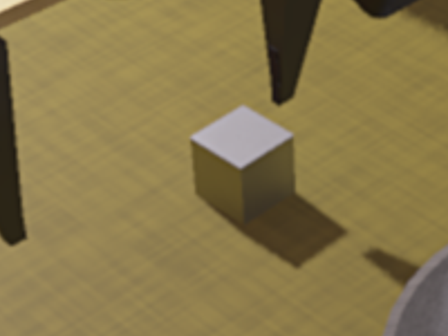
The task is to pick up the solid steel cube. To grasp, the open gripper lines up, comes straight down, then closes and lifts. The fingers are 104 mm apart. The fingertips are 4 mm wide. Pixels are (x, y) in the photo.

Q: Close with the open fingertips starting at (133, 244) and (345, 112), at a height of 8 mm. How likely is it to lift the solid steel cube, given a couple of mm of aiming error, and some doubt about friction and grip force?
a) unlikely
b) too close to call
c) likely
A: c
